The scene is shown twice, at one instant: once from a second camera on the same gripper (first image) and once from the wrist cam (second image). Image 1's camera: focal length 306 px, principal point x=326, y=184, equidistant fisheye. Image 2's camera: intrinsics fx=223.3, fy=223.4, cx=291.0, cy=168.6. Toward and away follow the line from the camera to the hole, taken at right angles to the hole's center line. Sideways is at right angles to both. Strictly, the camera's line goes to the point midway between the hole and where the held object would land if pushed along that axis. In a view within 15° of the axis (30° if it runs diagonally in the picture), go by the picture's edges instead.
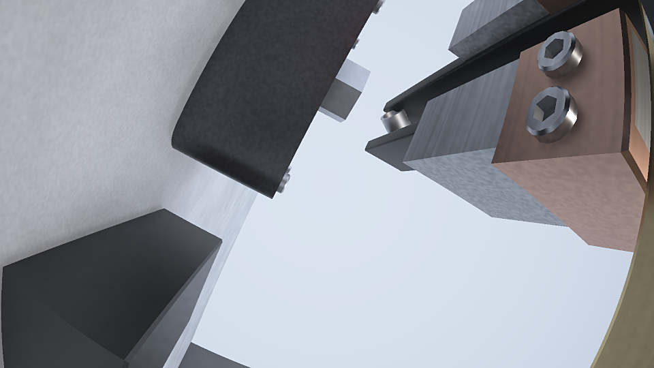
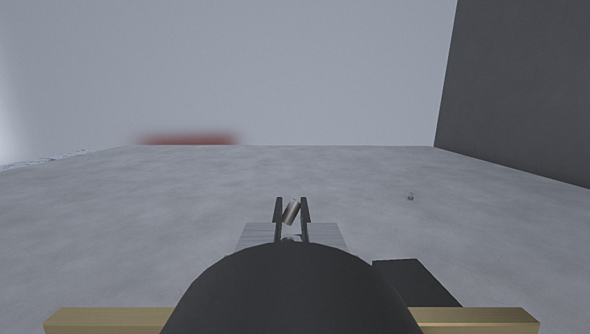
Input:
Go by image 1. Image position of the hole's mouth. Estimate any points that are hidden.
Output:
x=355, y=97

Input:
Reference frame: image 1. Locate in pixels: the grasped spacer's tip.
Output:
x=391, y=113

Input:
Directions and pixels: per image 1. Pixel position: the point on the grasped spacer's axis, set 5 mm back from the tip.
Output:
x=398, y=125

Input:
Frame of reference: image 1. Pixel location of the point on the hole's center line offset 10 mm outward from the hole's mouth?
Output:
x=381, y=112

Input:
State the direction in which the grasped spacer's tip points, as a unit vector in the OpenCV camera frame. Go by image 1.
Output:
[-0.50, -0.80, -0.34]

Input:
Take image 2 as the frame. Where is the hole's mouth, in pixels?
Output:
x=288, y=241

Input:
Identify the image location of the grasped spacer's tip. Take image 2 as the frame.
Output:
x=285, y=222

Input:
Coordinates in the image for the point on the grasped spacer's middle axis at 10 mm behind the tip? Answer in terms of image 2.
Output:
x=292, y=209

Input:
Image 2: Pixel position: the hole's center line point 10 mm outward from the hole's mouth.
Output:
x=288, y=228

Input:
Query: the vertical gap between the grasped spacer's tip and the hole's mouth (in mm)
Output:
14

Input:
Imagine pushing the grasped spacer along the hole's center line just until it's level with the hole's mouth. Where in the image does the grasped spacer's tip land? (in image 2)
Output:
x=285, y=240

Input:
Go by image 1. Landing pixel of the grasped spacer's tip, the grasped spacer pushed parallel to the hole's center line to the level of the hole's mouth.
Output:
x=357, y=93

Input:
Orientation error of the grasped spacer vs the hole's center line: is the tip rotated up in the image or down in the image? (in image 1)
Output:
up

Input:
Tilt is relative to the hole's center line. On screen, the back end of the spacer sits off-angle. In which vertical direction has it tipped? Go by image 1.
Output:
Down

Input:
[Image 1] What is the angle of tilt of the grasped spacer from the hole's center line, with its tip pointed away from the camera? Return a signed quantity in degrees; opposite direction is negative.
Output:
-4

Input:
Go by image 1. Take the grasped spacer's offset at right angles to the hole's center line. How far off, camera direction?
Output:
2 mm too far from the camera.

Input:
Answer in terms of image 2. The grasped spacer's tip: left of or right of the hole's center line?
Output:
left
